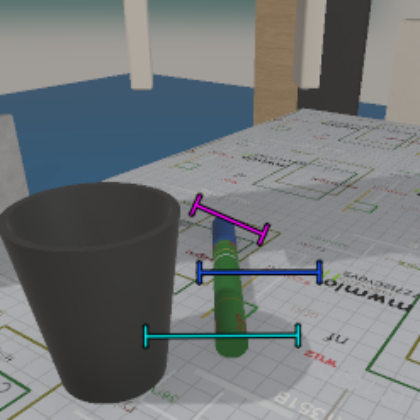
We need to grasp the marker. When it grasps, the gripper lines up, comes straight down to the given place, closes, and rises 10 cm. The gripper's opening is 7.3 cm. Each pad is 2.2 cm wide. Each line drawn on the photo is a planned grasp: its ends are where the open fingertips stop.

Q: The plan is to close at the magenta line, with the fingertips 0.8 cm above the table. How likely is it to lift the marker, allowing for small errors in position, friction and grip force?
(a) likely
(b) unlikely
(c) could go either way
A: b
